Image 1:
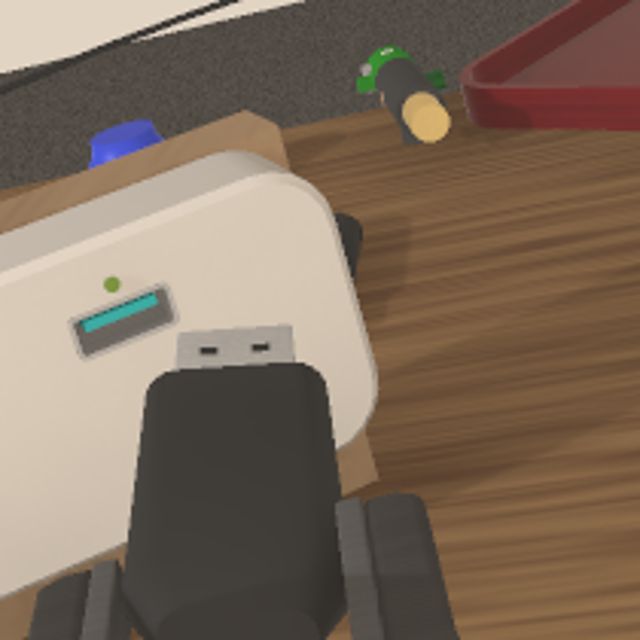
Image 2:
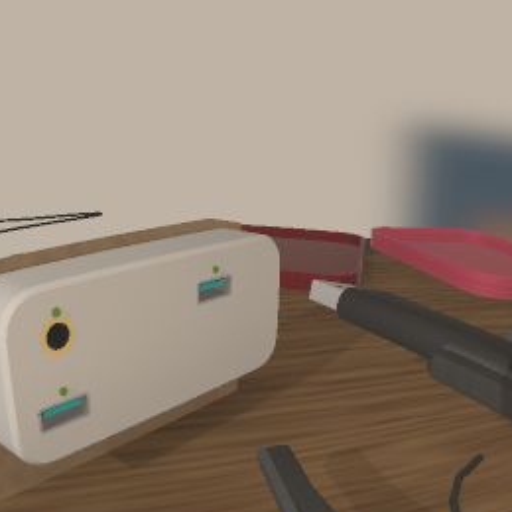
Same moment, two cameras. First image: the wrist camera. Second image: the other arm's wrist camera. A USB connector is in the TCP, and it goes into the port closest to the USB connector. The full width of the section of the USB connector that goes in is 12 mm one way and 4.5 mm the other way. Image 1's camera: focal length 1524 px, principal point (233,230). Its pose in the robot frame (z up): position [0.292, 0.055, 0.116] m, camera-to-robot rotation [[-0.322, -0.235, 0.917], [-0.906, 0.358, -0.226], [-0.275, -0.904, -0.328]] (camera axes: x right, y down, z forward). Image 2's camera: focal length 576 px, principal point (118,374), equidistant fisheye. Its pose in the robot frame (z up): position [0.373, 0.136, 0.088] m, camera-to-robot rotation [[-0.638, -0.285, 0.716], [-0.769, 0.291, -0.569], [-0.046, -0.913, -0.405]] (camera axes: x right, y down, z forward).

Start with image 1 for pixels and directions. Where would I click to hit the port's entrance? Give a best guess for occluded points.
(124,321)
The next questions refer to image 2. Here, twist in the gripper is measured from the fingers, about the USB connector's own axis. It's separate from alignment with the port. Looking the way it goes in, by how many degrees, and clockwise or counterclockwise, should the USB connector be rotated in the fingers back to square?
It should be rotated 11.8° counterclockwise back to square.
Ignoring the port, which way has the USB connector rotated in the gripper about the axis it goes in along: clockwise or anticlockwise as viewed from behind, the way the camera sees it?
clockwise
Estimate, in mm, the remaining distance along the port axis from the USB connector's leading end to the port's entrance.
30.2 mm
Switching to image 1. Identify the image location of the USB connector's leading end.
(236,347)
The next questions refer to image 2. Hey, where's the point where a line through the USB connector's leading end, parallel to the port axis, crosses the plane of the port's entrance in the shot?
(229,268)
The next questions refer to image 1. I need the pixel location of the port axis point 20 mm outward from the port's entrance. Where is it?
(170,373)
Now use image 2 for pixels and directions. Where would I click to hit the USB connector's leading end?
(329,291)
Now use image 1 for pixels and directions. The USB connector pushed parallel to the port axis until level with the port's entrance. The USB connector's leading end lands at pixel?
(156,272)
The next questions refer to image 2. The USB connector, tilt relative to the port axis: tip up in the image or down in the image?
up
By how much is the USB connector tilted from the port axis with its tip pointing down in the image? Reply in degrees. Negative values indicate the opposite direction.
-5.6
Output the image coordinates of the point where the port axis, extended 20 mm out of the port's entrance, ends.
(278,305)
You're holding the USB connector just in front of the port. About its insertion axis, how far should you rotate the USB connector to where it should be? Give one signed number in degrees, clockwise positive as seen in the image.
-11.8°
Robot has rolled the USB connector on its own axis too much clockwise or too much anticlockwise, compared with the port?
clockwise
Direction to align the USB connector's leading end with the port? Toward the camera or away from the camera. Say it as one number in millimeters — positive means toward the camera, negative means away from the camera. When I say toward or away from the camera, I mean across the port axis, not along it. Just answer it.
4.0
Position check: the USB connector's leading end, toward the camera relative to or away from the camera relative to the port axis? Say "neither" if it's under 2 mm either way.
away
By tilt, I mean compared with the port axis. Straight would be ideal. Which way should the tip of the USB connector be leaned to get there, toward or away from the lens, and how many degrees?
Toward the lens, 18.6°
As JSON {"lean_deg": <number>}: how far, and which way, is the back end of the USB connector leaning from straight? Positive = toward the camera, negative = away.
{"lean_deg": 18.6}
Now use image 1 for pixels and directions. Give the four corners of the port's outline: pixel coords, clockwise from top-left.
(72,323), (164,286), (175,320), (84,356)
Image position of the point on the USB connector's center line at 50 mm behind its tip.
(237,619)
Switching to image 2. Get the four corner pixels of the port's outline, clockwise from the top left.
(198,284), (230,275), (229,293), (198,302)
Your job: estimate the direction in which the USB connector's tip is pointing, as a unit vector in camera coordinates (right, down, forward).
[-0.35, -0.36, 0.87]
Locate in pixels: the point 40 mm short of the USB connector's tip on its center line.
(467,348)
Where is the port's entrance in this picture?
(214,288)
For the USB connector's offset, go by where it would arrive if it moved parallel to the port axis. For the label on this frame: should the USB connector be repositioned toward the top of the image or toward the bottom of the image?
Bottom
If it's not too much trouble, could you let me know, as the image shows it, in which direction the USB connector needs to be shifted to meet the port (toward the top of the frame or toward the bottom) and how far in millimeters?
Toward the bottom of the frame, 6.1 mm
